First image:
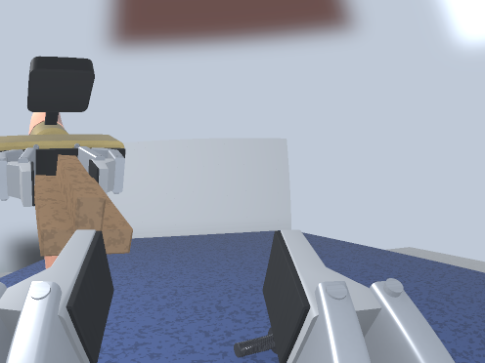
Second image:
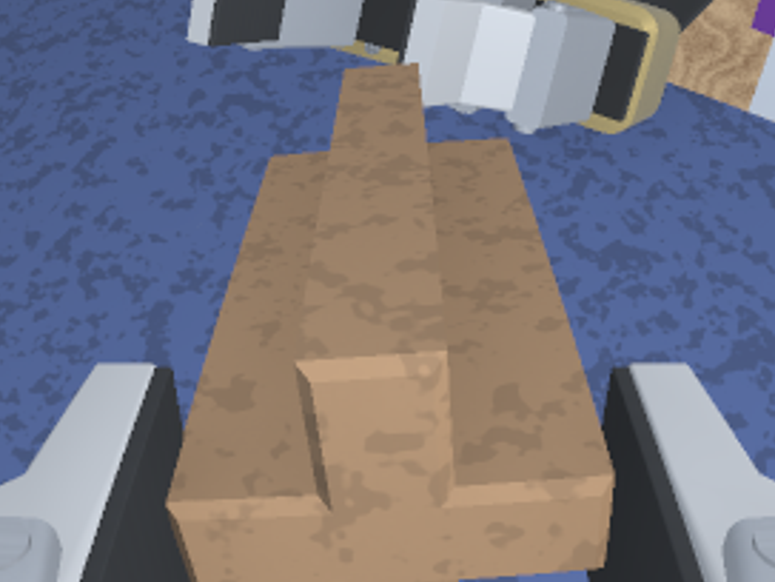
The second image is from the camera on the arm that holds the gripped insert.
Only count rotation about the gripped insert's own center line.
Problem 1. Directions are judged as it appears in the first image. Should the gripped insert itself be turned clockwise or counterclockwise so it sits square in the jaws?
Counterclockwise
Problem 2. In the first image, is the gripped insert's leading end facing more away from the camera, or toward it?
Toward
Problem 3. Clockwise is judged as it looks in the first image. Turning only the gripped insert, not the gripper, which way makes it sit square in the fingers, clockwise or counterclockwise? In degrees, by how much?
Counterclockwise, 5°
